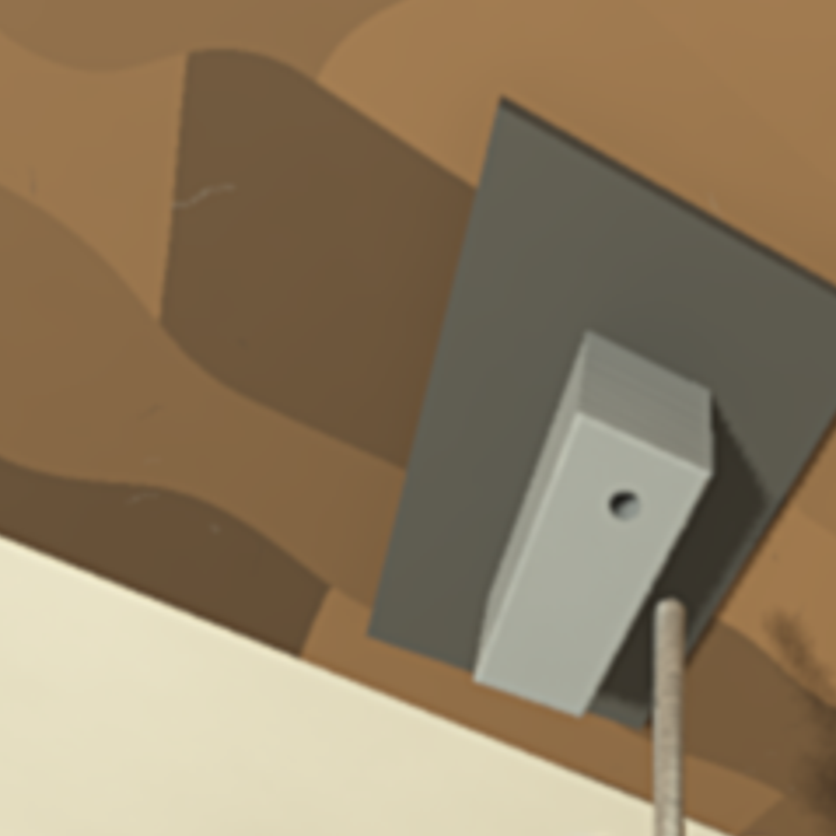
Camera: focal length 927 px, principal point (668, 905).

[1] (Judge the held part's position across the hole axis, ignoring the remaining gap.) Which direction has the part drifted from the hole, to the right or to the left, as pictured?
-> It has drifted to the right.
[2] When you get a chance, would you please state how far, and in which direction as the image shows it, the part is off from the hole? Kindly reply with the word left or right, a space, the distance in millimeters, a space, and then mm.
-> right 8.8 mm
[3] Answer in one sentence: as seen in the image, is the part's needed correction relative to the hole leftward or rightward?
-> Its needed correction is leftward.
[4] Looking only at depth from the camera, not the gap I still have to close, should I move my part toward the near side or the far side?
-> Toward the near side.
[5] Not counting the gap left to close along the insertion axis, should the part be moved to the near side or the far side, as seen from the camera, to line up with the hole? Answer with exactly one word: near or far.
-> near
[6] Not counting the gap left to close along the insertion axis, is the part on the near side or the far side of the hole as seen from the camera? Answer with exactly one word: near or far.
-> far
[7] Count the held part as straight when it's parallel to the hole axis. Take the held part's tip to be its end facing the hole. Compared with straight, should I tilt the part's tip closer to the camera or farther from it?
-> Farther from the camera.
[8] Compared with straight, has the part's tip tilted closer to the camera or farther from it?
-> Closer to the camera.
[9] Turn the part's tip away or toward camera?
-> away
